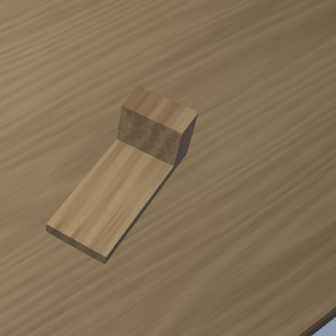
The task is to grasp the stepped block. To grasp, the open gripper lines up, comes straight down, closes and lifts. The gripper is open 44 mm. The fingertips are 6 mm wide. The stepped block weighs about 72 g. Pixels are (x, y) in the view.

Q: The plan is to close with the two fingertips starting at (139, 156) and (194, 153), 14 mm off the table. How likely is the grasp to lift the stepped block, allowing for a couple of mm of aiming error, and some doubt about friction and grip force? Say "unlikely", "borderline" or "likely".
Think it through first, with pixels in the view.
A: Way in: clear.
The fingers overlap it by 34 mm from their tips.
They meet a corner or a slope.
That's too steep for friction to hold.
Answer: unlikely
